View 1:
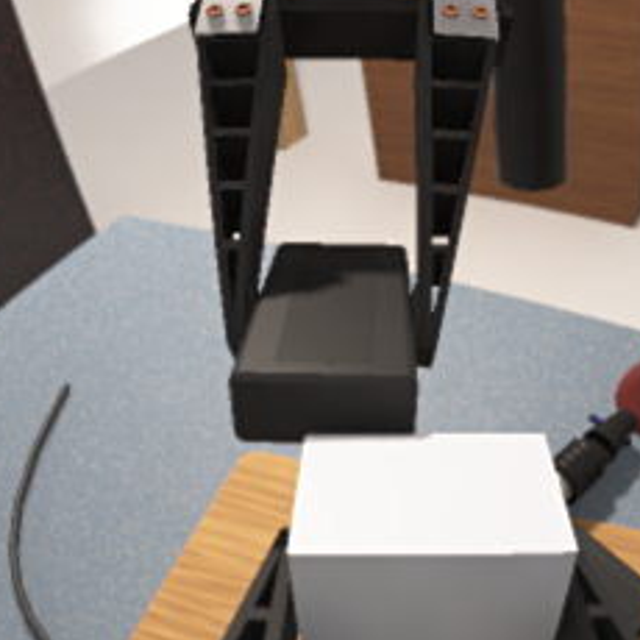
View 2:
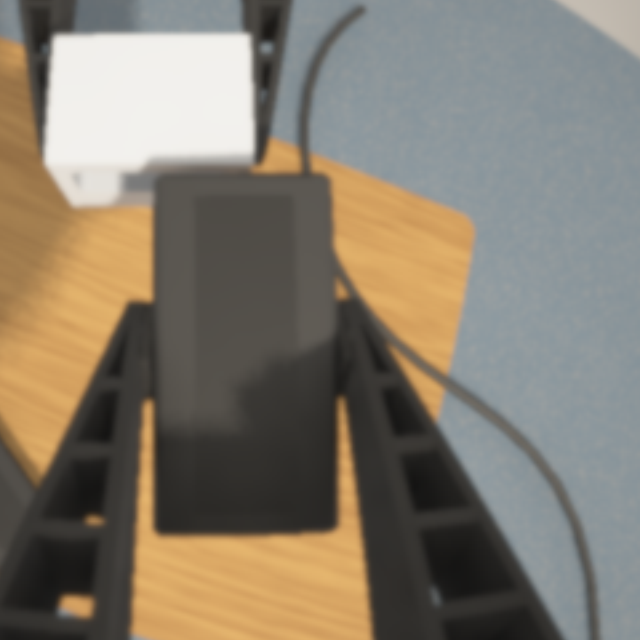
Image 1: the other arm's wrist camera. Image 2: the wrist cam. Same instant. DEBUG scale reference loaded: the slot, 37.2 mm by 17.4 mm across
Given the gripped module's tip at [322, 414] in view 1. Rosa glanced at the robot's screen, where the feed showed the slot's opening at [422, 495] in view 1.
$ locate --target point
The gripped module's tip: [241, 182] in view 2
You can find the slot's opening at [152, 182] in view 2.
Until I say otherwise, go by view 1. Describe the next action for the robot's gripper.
Shift the gripped module 19.9 mm to the right and 16.2 mm further from the camera. Then push it straight in.
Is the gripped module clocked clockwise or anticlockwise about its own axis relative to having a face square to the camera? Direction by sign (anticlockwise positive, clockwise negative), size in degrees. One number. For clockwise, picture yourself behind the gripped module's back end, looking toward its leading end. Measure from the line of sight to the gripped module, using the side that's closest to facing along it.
-7
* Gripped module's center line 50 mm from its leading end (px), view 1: [337, 302]
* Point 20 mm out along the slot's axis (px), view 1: [418, 436]
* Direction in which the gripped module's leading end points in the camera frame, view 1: [-0.02, 0.57, -0.82]
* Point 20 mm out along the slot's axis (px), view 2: [151, 266]
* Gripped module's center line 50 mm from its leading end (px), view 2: [244, 422]
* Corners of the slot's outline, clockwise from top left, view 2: [69, 172], [233, 172], [228, 192], [80, 192]
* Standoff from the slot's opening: 4.4 mm
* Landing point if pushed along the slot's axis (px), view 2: [240, 161]
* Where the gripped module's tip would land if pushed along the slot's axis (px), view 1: [320, 427]
